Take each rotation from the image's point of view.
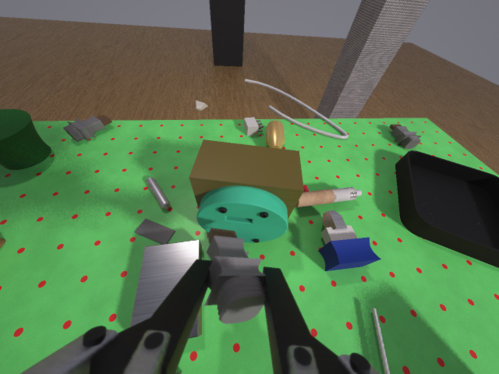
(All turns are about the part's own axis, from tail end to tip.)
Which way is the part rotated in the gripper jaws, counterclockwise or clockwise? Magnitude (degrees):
19° clockwise

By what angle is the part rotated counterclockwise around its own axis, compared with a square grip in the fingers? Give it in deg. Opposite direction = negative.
-19
